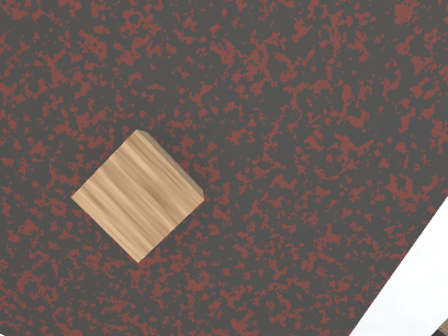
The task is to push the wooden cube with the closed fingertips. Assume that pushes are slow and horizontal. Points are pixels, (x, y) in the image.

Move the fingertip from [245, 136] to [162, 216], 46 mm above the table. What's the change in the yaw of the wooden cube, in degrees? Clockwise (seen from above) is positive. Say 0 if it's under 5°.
39
